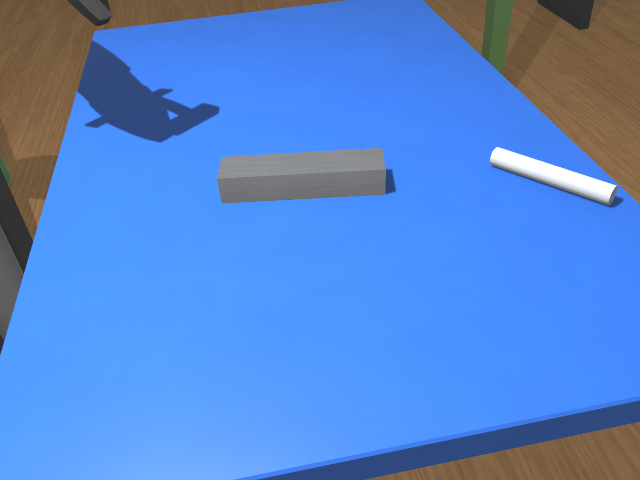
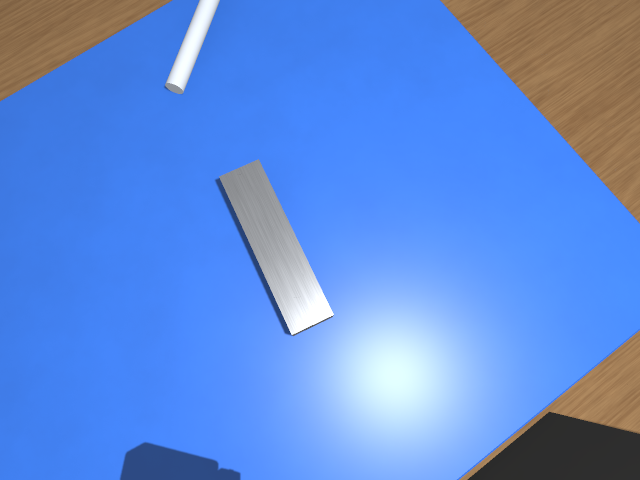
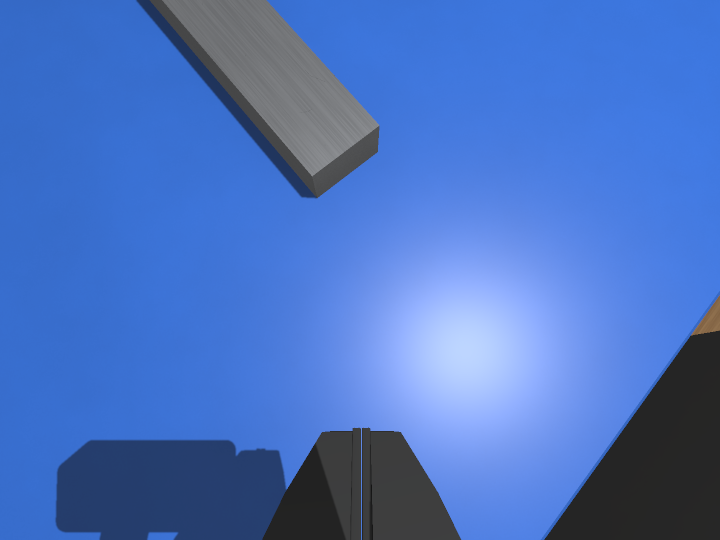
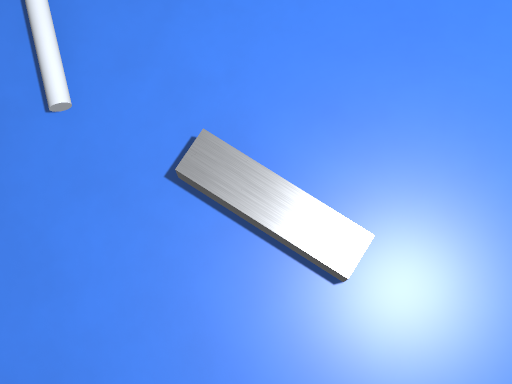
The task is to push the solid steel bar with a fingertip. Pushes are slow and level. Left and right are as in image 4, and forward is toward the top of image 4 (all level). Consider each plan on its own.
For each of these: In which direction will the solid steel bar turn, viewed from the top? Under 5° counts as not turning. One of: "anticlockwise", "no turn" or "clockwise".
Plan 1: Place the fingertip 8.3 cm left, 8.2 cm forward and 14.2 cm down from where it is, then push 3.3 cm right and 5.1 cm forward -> anticlockwise
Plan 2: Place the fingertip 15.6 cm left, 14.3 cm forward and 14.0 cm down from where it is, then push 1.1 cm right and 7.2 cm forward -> clockwise
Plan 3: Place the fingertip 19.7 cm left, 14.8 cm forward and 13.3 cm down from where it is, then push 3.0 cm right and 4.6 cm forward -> clockwise
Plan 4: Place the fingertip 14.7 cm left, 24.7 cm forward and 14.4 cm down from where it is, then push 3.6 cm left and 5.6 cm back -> anticlockwise
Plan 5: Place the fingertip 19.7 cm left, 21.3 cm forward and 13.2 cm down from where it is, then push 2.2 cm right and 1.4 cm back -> no turn
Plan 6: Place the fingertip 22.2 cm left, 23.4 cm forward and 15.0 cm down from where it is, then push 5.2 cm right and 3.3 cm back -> no turn
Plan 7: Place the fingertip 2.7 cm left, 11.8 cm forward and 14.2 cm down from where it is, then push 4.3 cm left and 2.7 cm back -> clockwise
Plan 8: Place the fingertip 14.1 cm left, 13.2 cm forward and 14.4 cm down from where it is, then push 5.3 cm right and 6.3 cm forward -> clockwise
